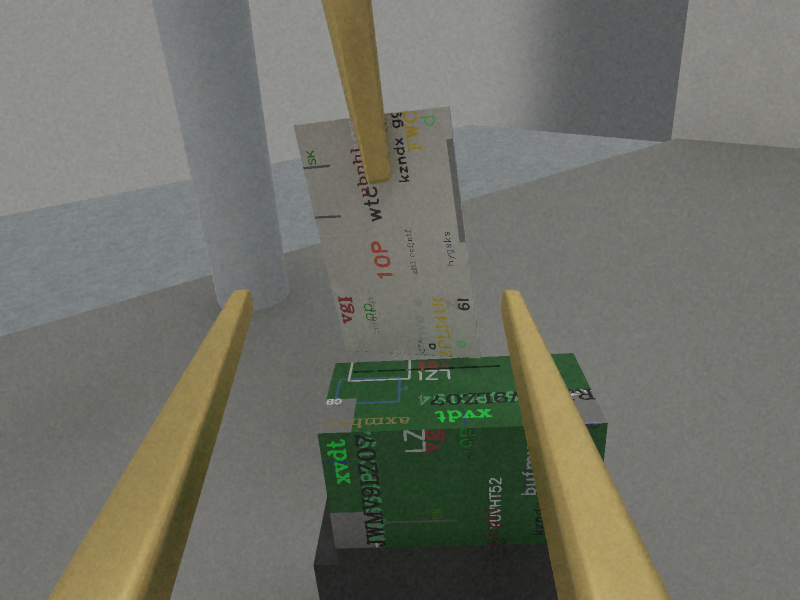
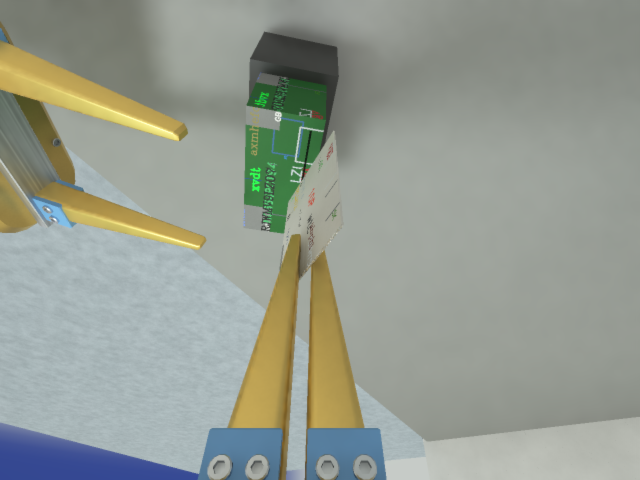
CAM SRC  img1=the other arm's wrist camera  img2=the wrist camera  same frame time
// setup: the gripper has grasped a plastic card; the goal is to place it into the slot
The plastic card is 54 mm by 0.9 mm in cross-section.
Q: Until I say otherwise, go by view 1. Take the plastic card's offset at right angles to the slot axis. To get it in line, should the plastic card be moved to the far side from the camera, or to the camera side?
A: To the camera side, 3.3 mm.
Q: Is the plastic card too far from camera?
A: Yes
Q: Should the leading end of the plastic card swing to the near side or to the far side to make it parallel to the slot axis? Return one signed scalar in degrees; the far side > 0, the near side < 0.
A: 0
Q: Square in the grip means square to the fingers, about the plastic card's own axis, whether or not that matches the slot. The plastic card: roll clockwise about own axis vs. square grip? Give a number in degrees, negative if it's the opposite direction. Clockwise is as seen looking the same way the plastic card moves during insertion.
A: +31
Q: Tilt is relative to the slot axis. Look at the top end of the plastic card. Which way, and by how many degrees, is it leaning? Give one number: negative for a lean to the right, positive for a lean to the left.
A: +6°
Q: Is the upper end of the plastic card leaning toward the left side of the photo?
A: Yes
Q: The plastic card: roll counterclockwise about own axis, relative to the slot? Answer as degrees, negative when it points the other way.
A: -20
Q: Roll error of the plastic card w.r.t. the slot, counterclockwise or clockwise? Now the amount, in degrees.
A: Clockwise, 20 deg
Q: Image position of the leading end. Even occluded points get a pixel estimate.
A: (410, 354)
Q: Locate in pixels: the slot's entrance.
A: (426, 369)
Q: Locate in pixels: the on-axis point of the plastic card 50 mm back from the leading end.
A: (386, 226)
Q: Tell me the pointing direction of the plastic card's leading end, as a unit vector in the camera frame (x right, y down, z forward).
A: [0.16, 0.90, 0.40]
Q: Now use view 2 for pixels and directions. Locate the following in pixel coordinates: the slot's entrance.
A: (303, 171)
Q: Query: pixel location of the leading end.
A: (309, 169)
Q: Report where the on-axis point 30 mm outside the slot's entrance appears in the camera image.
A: (300, 202)
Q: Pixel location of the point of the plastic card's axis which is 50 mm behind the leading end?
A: (307, 218)
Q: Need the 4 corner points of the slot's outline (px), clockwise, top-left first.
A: (309, 132), (311, 132), (299, 204), (297, 204)
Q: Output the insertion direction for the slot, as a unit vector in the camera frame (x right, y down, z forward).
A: [0.02, -0.71, 0.71]
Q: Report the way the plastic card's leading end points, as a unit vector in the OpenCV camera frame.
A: [0.00, -0.64, 0.77]
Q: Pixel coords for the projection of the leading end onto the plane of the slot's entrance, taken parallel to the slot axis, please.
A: (310, 164)
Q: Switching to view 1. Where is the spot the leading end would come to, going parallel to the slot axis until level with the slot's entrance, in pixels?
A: (410, 365)
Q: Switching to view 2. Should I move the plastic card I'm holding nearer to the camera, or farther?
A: I should move it farther.
